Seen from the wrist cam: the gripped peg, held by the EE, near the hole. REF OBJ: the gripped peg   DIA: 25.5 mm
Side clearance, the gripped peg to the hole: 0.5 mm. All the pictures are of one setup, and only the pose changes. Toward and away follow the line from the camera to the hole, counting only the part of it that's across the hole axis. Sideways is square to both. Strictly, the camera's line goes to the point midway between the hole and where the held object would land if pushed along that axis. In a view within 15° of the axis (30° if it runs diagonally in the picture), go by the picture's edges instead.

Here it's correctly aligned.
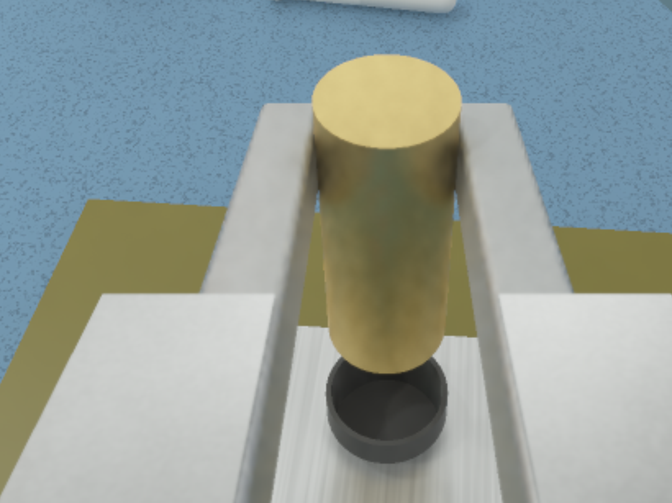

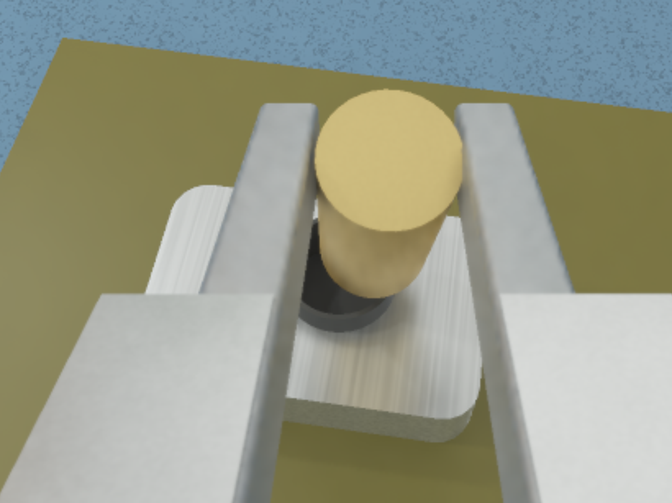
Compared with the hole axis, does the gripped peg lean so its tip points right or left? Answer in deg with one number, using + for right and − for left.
-1
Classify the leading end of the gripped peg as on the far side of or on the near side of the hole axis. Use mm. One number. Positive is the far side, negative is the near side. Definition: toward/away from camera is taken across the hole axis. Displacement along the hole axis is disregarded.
-0.2
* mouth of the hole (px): (339, 264)
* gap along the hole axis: 10.8 mm

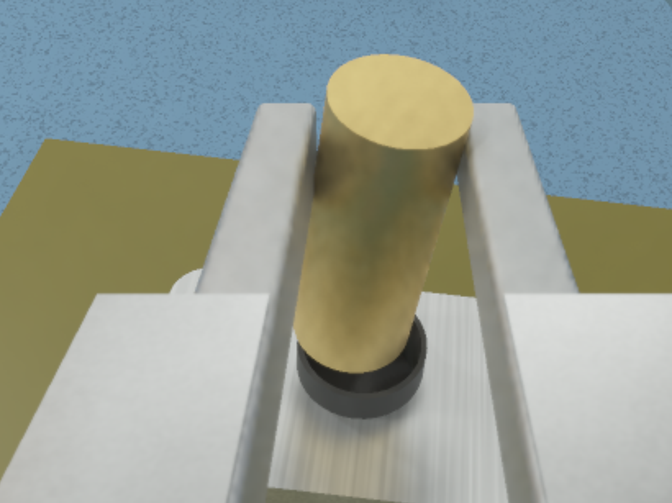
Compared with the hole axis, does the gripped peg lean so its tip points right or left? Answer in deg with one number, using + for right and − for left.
-5
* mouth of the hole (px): (362, 341)
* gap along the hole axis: 6.6 mm

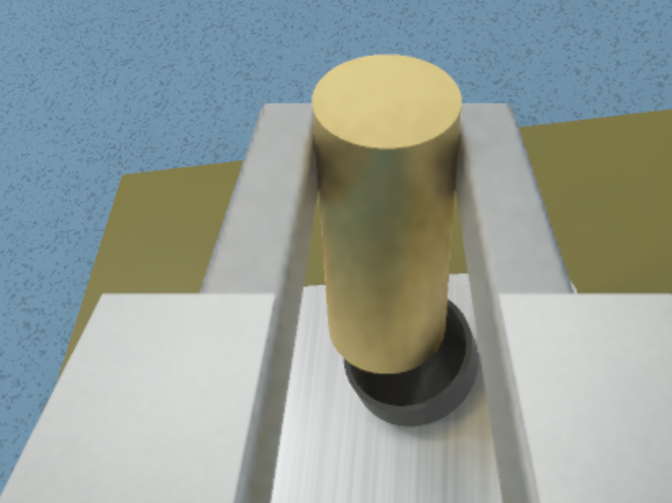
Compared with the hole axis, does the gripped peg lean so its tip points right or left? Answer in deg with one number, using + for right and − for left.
-17
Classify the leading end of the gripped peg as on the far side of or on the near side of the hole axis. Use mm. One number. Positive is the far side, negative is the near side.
+4.7
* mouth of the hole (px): (406, 347)
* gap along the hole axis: 5.2 mm

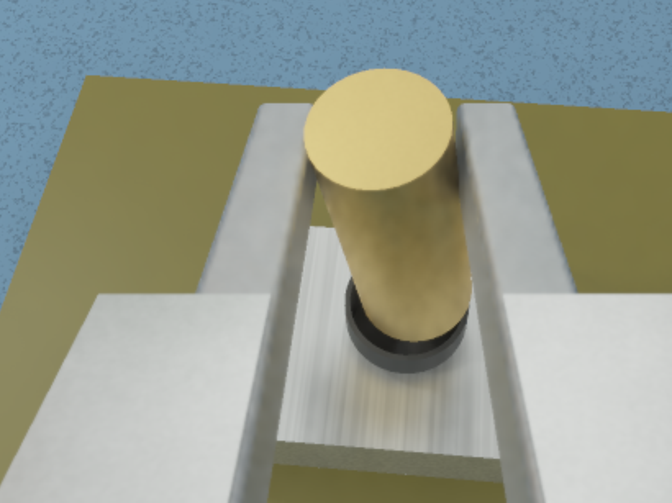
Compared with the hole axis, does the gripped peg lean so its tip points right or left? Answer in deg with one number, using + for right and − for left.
+8
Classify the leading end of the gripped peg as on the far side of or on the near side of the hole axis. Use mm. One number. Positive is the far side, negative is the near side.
+0.7
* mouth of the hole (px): (406, 300)
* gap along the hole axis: 5.4 mm

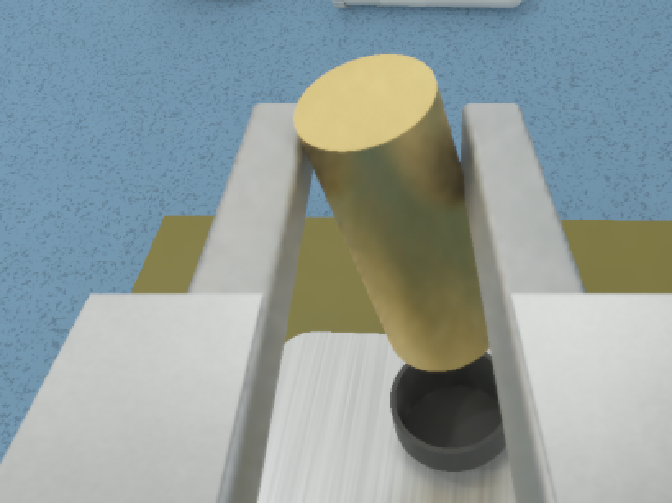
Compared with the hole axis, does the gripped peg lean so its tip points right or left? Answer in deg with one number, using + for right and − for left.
+8
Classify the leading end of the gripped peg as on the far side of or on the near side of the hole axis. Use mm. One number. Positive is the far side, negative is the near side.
+2.6
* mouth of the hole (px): (451, 395)
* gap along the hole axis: 25.0 mm

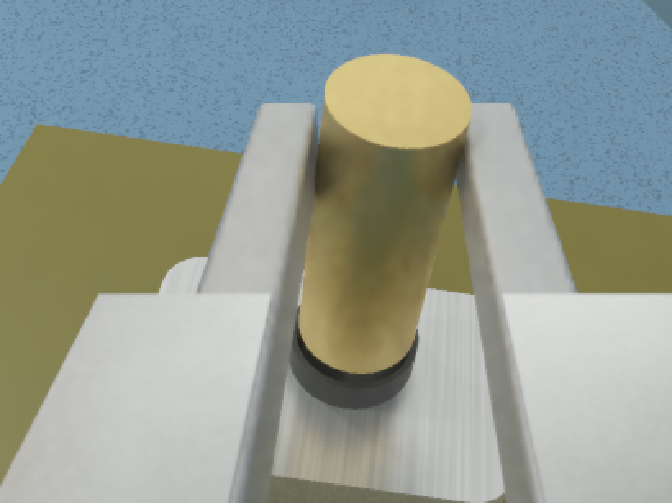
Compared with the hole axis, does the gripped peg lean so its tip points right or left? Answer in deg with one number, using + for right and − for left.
-1
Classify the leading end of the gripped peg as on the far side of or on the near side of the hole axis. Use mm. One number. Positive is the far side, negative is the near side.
-2.8
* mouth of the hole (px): (354, 332)
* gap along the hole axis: 7.4 mm

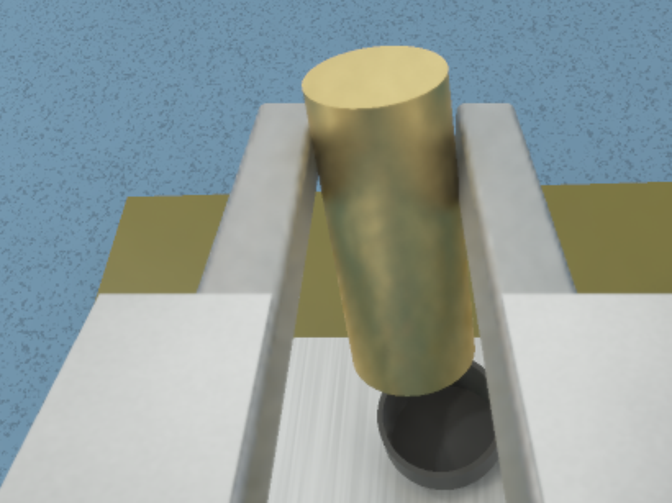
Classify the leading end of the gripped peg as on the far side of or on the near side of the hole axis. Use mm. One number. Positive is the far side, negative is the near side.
+4.1
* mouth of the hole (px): (440, 412)
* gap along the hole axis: 24.3 mm
